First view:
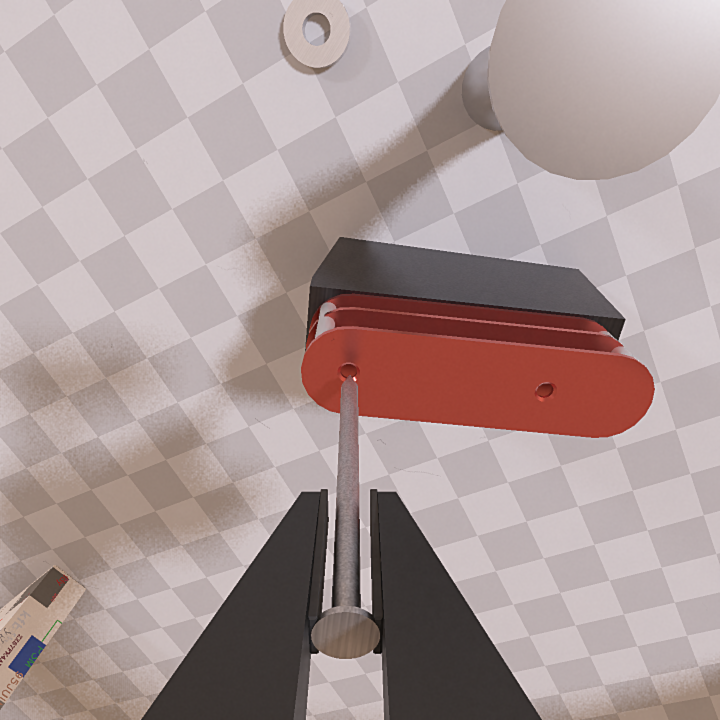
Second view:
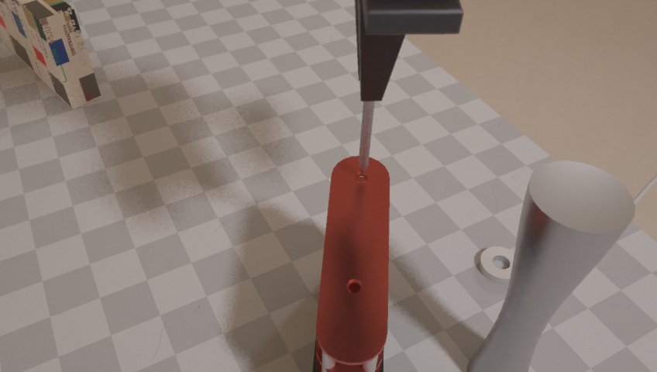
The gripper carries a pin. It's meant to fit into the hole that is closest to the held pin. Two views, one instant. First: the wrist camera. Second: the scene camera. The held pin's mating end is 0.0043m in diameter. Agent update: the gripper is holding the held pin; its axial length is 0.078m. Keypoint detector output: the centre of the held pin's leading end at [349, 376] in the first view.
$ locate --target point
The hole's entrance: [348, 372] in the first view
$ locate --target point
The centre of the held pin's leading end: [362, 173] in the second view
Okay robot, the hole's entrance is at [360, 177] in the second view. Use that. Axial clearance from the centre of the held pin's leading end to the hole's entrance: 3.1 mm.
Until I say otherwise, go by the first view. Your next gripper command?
It's lined up and straight, so slide it straight in.
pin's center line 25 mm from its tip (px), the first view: [348, 426]
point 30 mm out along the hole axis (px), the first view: [346, 433]
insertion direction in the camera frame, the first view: [0.00, -0.43, 0.90]
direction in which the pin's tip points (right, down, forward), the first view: [-0.01, -0.43, 0.90]
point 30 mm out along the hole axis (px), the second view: [365, 130]
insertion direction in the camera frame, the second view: [-0.01, 0.64, 0.77]
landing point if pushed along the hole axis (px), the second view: [362, 177]
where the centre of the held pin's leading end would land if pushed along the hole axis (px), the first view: [349, 371]
